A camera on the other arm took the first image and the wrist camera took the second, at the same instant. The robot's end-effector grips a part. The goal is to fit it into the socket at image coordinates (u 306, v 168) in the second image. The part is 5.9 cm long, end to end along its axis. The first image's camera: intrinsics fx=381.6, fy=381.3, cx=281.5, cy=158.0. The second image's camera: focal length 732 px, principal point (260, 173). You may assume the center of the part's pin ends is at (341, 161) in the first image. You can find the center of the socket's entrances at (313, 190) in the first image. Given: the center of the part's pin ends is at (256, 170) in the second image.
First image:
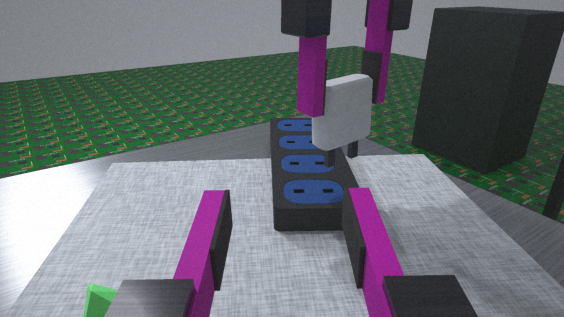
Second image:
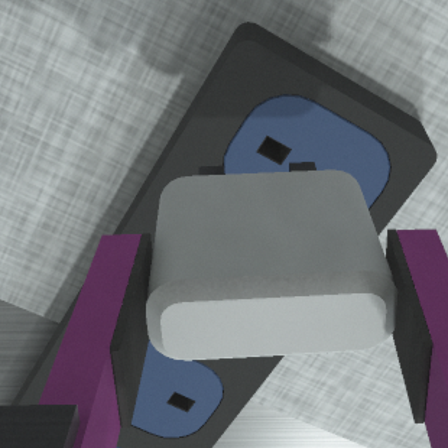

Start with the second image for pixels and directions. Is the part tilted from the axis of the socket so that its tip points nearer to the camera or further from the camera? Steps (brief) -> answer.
If it were straight, the part would be seen about 26° from end-on
It's seen about 28° from end-on
Its tail end leans 28 - 26 = 2° further from the camera, so its tip points nearer to the camera
Answer: nearer
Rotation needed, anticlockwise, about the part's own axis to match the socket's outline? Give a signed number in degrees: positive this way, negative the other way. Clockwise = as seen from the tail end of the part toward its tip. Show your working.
Across its tip, its midline runs from (199, 172) to (314, 167)
Matched to the socket, that would run from (206, 144) to (304, 194)
So it's rolled about 32° anticlockwise
Answer: -32
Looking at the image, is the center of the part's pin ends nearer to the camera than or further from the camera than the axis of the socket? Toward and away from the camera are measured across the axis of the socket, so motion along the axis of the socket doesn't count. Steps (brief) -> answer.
The second image: tip at (256, 170), socket at (306, 168)
The first image: tip at (341, 161), socket at (313, 190)
Let g be the gap along the axis, d the offset away from the second image's camera, and s the offset to the right in the second image
s ≈ -13.2 mm
In the second image it looks -1.2 mm out along the axis: 0.44 g + 0.9 d + 0.06 s = -1.2
In the first image it looks 22.2 mm out along the axis: 0.87 g + 0.36 d - 0.34 s = 22.2
Solving: g = 25.8 mm, d = -13.0 mm
Answer: nearer
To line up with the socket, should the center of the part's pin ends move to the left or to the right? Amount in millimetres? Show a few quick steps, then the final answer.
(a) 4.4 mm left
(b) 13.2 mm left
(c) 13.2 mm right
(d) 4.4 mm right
Tip at (256, 170), socket at (306, 168)
Gap along the axis ≈ 25.8 mm
Pushed straight in, it lands at (257, 129)
Its miss has a component of 46.9 px to the left
Scale that way ≈ 3.55 px/mm
Offset = 46.9 / 3.55 = 13.2 mm
Answer: c
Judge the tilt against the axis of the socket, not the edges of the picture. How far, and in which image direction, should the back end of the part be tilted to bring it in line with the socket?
3° to the left
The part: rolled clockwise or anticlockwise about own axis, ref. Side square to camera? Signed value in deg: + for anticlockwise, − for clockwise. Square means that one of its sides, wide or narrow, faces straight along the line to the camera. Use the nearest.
-4
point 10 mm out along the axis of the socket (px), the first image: (314, 179)
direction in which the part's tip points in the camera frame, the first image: [0.05, 0.90, 0.43]
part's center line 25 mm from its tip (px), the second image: (262, 224)
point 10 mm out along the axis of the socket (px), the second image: (308, 184)
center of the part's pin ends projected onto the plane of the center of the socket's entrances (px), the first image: (338, 192)
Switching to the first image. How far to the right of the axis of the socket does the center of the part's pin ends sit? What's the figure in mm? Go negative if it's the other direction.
18.5
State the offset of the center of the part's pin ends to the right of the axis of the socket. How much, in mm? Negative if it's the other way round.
18.5
